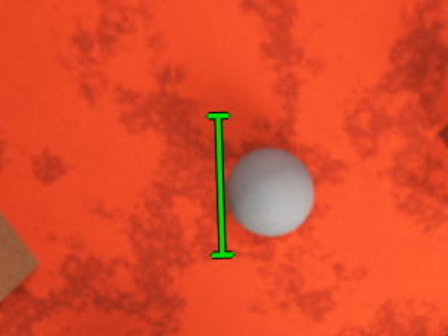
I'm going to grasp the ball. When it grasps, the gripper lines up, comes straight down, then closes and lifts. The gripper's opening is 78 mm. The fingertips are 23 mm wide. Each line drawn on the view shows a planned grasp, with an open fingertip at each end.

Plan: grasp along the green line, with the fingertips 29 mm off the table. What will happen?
It slips out as the fingers close.
